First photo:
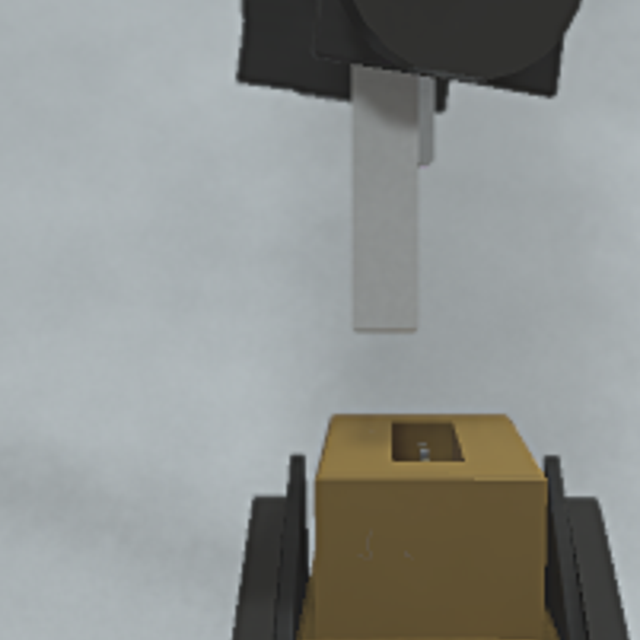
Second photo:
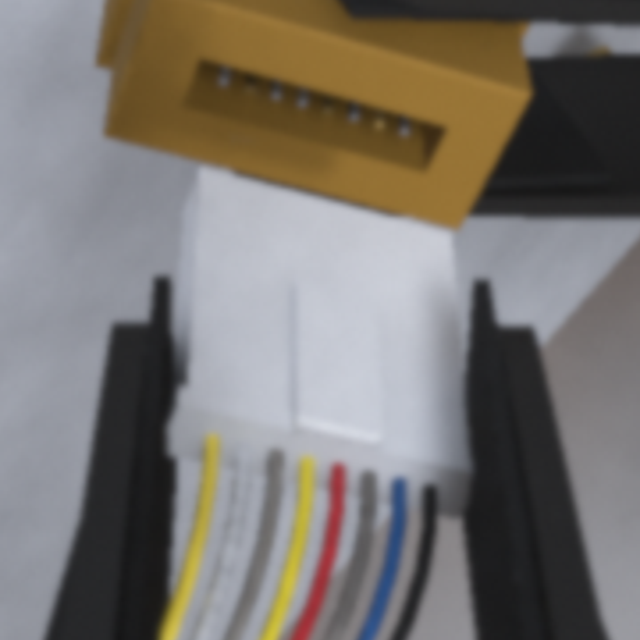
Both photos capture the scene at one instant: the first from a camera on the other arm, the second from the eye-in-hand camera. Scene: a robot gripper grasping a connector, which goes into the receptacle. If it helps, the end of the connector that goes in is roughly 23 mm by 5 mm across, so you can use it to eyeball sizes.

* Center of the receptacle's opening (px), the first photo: (425, 440)
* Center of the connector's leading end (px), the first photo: (385, 322)
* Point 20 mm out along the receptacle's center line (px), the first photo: (426, 203)
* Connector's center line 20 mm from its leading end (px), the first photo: (385, 82)
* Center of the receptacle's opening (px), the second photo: (315, 116)
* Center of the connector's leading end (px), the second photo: (318, 218)
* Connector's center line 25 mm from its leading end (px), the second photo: (322, 426)
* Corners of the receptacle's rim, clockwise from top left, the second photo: (199, 58), (448, 127), (425, 173), (181, 106)
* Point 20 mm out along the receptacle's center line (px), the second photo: (318, 261)
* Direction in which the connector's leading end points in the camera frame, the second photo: [-0.02, -0.73, 0.69]
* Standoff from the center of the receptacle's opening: 10.1 mm
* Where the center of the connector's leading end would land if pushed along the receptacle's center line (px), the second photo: (316, 148)
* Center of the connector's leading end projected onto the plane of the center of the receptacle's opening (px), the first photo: (384, 442)

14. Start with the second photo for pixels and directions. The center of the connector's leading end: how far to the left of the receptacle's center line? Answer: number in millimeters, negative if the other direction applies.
-0.1

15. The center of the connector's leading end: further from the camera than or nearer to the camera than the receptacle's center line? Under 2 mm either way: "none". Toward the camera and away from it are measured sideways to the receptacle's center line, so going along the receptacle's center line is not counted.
Further

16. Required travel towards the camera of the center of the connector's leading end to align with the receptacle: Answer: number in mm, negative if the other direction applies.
+3.7

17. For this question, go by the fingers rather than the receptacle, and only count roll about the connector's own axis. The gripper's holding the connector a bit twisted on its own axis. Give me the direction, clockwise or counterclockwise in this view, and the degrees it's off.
Clockwise, 18.3°

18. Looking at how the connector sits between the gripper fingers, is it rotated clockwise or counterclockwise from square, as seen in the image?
Clockwise
